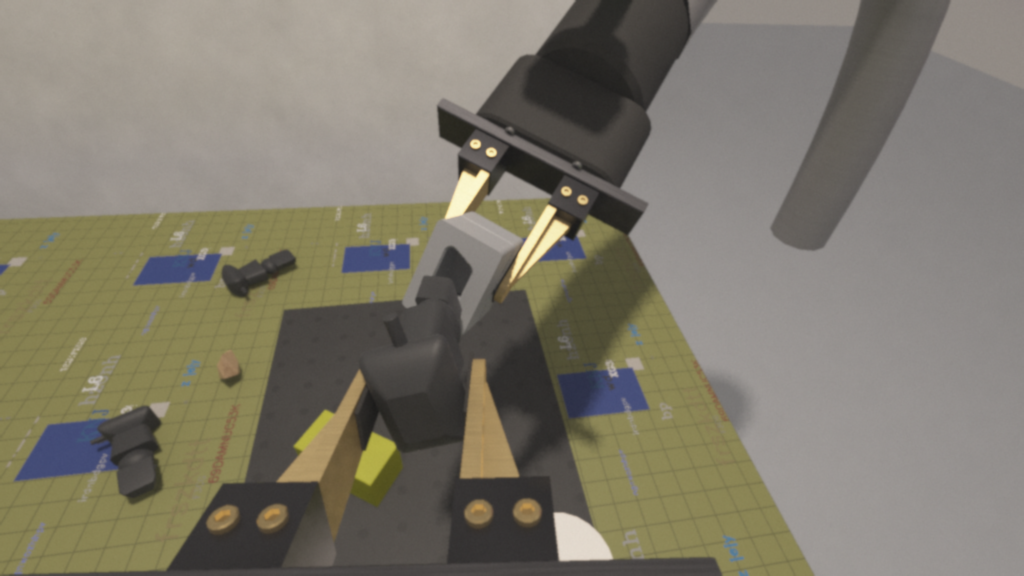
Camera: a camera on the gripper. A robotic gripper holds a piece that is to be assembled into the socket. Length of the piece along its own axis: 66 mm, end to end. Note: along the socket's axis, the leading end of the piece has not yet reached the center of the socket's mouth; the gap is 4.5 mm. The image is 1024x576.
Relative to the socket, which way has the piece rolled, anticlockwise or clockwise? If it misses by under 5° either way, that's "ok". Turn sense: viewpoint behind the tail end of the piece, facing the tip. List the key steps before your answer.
Across its tip, its midline runs from [434, 296] to [455, 291]
Matched to the socket, that would run from [434, 290] to [455, 298]
So it's rolled about 39° anticlockwise
Answer: Anticlockwise
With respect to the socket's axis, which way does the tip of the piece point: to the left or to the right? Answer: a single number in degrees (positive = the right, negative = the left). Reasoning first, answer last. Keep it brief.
Tip at [445, 294]
50 mm back along its center line: [425, 378]
If it were straight, that would be at [372, 341]
The difference has a component of 45.3 px to the right
At about 3.43 px/mm, that's 45.3 / 3.43 = 13.2 mm
Its tail end leans asin(13.2 / 50) = 15° that way, so its tip points to the left
Answer: -15
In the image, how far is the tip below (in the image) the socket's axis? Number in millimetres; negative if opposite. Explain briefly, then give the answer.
Tip at [445, 294], socket at [449, 280]
Gap along the axis ≈ 4.5 mm
Pushed straight in, it lands at [449, 291]
Its miss has a component of 11.1 px toward the bottom of the picture
Scale that way ≈ 2.62 px/mm
Offset = 11.1 / 2.62 = 4.2 mm
Answer: 4.2
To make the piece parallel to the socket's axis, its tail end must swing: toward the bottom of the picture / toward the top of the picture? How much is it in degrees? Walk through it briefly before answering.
Tip at [445, 294]
50 mm back along its center line: [425, 378]
If it were straight, that would be at [372, 341]
The difference has a component of 36.1 px toward the bottom of the picture
At about 3.51 px/mm, that's 36.1 / 3.51 = 10.3 mm
Its tail end leans asin(10.3 / 50) = 12° that way, so its tip points toward the top of the picture
Answer: 12° up
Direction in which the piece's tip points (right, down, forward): [-0.02, -0.43, 0.90]
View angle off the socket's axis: 26°
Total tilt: 20°
